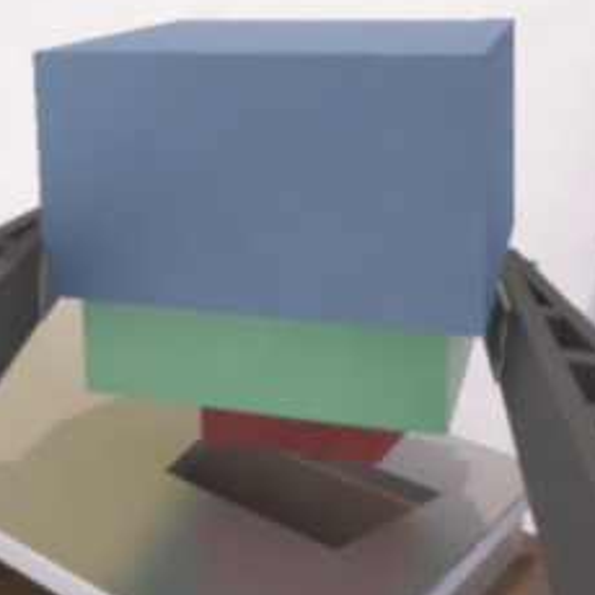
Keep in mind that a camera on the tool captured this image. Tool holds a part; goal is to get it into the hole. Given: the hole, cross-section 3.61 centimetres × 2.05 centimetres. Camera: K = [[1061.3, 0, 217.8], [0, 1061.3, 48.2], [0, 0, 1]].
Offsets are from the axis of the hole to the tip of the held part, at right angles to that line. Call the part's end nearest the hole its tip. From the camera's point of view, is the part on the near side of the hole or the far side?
The far side.
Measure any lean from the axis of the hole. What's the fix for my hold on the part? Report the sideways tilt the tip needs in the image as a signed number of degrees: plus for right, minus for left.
-3°
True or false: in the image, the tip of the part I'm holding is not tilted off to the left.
True
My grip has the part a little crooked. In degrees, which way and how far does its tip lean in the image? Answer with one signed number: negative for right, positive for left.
-3°
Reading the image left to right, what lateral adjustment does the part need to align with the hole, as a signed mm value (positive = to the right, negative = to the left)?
-1.9 mm
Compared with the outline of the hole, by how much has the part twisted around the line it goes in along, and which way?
Anticlockwise, 19°.
